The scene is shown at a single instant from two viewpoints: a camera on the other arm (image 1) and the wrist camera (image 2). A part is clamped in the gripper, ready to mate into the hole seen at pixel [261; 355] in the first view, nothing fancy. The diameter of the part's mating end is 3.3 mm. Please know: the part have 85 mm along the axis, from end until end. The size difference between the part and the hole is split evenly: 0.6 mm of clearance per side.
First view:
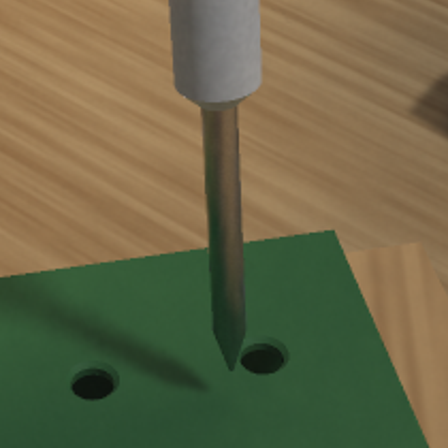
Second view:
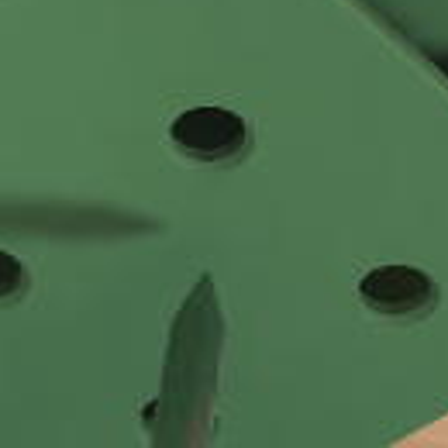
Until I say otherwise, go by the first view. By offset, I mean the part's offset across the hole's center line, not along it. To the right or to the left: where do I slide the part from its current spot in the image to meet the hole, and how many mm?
To the right, 3 mm

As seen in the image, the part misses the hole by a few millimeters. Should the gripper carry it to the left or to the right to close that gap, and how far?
To the right, 3 mm

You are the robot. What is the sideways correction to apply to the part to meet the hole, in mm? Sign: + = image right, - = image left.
+3 mm

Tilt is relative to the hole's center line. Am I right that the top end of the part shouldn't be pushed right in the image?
No

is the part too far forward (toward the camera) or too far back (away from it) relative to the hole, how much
too far forward, 6 mm

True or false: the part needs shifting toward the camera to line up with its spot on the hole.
False

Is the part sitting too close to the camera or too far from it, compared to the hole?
Too close

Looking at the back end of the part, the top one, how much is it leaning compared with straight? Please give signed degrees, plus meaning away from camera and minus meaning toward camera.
+9.2°
